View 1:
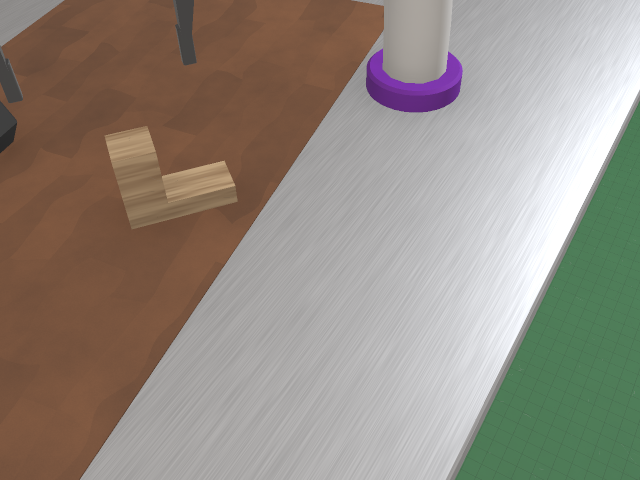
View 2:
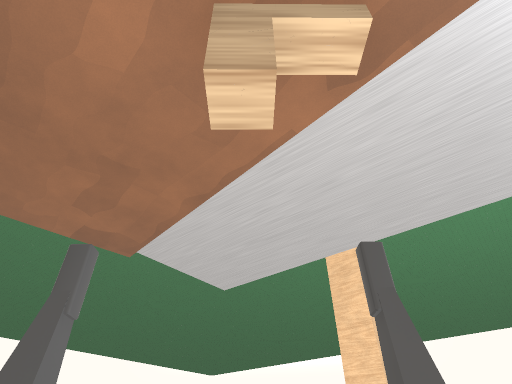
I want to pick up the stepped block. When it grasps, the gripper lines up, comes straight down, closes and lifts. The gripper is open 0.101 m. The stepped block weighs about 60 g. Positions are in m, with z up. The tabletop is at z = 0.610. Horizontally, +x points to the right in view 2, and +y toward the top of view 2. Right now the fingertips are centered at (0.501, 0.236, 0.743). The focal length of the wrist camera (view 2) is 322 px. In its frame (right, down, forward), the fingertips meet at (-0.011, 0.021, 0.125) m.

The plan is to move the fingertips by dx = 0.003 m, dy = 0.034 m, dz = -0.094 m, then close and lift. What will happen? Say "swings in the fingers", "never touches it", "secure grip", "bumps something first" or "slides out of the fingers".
secure grip

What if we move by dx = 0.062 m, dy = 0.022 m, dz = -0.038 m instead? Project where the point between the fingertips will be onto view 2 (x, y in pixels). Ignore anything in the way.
(378, 136)

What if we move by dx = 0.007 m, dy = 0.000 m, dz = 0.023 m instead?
(244, 305)
